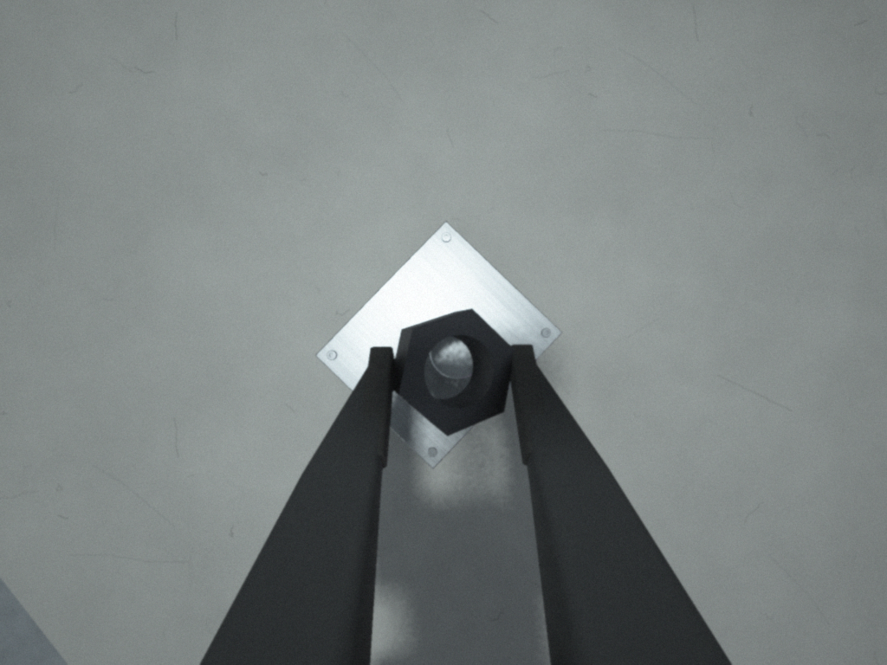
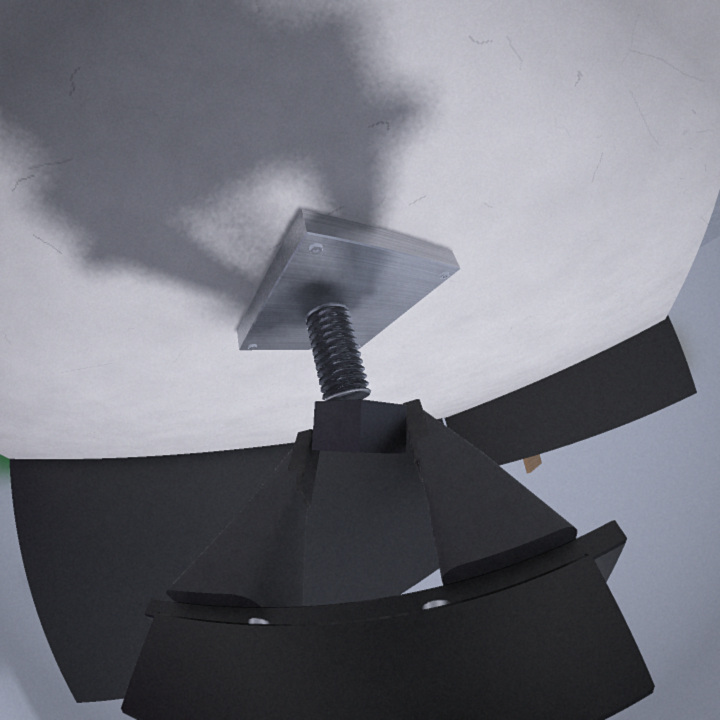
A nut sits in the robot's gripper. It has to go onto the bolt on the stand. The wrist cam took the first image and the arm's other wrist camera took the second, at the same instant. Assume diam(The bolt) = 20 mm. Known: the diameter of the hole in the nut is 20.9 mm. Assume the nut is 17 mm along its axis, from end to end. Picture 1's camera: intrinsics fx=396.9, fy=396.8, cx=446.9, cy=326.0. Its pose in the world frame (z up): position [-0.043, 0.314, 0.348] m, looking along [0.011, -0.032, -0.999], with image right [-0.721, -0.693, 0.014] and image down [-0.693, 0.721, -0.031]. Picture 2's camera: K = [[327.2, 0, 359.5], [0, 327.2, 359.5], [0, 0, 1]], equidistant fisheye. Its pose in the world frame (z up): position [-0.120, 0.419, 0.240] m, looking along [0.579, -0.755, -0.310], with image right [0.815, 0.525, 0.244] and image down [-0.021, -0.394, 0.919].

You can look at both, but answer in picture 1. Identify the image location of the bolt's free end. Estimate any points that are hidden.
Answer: (457, 350)
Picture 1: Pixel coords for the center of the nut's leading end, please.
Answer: (442, 366)
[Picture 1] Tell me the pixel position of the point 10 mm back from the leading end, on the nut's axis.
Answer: (452, 369)
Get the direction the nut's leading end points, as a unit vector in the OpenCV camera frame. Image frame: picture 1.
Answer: [-0.30, 0.02, 0.95]
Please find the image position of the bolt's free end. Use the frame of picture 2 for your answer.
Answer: (347, 399)
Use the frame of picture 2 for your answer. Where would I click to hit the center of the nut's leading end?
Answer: (360, 406)
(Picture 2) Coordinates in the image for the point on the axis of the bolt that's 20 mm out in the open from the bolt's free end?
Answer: (360, 449)
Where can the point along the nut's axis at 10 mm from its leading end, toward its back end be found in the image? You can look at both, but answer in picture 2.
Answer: (359, 433)
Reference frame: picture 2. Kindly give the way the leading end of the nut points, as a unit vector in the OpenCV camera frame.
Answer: [0.04, -0.96, 0.27]
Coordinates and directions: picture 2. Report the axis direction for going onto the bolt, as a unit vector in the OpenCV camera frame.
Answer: [-0.24, -0.92, 0.31]
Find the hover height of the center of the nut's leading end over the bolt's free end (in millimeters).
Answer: 5 mm
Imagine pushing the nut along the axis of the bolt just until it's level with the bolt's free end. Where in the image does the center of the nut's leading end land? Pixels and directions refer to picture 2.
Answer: (357, 394)
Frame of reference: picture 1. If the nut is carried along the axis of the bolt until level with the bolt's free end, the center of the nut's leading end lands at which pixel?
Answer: (442, 365)
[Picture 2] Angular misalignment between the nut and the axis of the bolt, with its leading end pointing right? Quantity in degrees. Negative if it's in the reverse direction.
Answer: 16
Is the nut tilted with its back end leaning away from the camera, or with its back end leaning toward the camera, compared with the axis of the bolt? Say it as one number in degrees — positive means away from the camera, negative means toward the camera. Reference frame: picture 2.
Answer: 2
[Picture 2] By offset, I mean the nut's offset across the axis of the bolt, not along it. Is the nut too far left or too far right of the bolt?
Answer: right
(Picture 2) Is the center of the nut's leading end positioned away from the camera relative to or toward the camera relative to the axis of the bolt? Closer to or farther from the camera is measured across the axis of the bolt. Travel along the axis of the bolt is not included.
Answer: Toward
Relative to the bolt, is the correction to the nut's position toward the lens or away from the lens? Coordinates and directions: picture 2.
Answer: Away from the lens
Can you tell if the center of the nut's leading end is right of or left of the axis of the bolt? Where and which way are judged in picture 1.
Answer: Left
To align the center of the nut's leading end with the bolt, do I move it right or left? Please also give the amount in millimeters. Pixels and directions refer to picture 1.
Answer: Right, 5 mm
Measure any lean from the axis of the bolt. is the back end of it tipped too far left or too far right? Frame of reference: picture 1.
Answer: right
